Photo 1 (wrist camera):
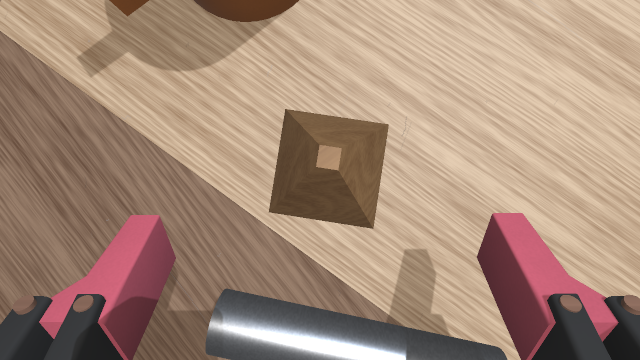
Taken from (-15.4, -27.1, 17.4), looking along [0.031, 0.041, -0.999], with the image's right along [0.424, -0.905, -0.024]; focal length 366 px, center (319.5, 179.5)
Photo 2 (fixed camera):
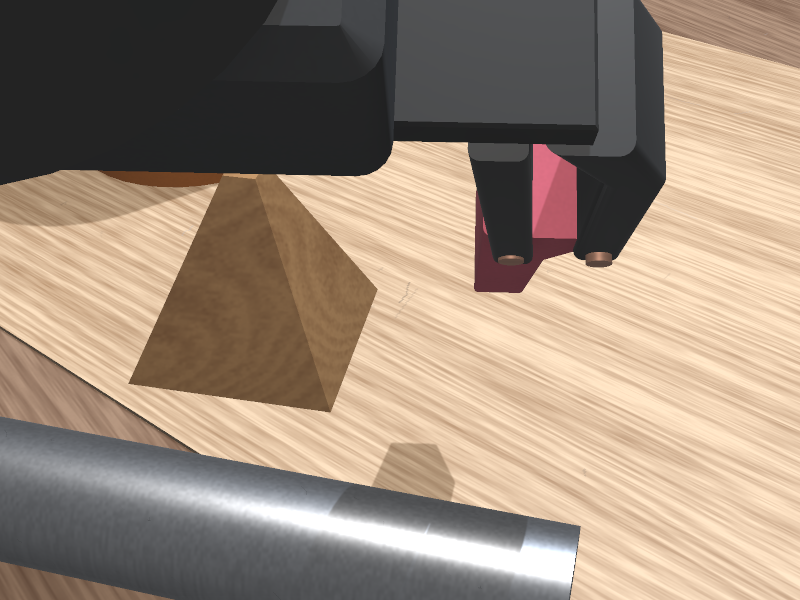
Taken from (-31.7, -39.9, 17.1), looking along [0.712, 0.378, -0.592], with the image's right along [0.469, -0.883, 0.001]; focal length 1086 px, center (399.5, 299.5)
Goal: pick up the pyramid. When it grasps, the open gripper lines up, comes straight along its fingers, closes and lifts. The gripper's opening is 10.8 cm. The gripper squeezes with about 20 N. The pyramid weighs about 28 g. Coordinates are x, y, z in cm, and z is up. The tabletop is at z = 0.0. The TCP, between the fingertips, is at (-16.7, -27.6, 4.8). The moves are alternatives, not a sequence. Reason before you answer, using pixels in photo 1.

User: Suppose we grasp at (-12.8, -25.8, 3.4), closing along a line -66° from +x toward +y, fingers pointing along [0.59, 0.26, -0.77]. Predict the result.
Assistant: Open fingertips: (187, 119) and (468, 125)
Their height above the table: 3.4 cm
Way in: clear.
The fingers overlap it by 2.3 cm from their tips.
Width at the pads: 2.5 cm
Once gripped, the pads press on it about 25° from head-on.
Weight: about 28 g
Center of mass: (328, 165)
The pads can hold that.
Answer: It's held firmly, and lifts cleanly.

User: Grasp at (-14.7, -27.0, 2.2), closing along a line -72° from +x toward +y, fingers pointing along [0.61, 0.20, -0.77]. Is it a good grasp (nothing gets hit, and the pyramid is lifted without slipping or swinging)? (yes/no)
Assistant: Open fingertips: (205, 165) and (464, 197)
Their height above the table: 2.2 cm
Way in: clear.
The fingers overlap it by 1.4 cm from their tips.
Width at the pads: 3.6 cm
Once gripped, the pads press on it about 25° from head-on.
Weight: about 28 g
Center of mass: (328, 165)
The pads can hold that.
Answer: yes
